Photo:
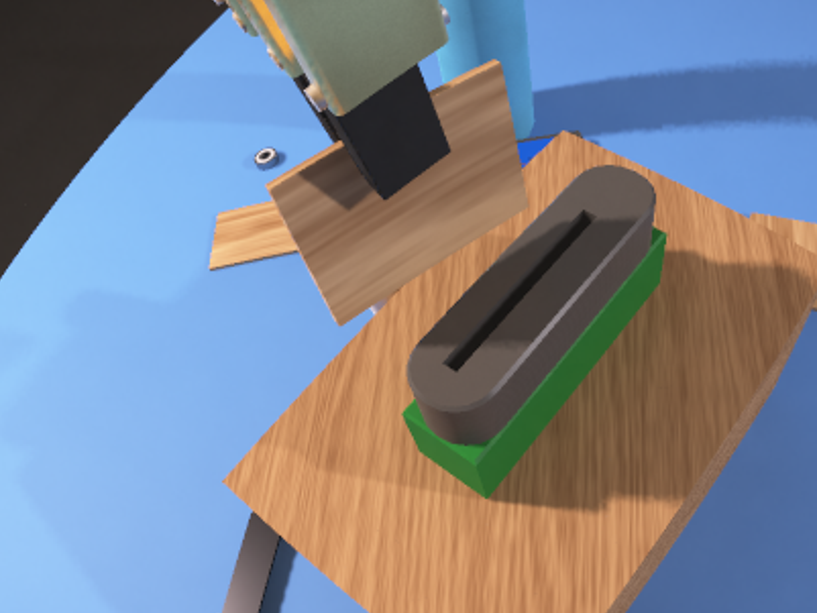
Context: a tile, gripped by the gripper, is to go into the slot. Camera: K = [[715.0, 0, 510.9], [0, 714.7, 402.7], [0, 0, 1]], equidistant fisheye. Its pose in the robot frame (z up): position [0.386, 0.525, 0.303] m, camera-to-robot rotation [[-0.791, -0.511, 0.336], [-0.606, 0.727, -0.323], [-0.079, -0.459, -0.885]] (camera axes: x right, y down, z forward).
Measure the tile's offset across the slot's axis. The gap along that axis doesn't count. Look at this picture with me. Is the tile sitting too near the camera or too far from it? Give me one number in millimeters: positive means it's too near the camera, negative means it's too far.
-7 mm
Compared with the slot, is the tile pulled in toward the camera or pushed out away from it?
Pushed out
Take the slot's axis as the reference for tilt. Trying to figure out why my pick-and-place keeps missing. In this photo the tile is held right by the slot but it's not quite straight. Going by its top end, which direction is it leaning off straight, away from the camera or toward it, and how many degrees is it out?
Away from the camera, 7°
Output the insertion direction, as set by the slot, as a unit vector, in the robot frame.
[0.00, 0.00, -1.00]
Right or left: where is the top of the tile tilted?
left
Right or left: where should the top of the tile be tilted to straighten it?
right
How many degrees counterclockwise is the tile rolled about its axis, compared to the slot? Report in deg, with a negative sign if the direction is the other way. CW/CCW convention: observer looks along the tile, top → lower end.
-15
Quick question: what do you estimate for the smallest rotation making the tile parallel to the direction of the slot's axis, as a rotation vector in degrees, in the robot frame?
[-2, -7, 0]
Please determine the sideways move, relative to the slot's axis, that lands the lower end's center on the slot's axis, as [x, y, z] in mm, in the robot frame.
[-20.2, -11.7, 0.0]
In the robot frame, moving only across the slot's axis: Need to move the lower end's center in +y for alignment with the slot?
no
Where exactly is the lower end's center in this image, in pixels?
[434, 261]
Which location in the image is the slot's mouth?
[524, 284]
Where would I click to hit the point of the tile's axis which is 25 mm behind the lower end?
[410, 189]
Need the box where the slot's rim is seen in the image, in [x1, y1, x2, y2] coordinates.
[442, 209, 596, 372]
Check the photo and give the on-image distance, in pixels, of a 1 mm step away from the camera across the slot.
3.0
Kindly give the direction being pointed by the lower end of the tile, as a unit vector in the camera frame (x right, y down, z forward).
[0.16, 0.55, 0.82]
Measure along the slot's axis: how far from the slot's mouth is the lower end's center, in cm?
0.8 cm
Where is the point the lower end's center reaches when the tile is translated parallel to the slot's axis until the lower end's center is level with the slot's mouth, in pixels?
[439, 280]
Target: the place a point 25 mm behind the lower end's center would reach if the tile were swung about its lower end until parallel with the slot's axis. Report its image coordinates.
[417, 196]
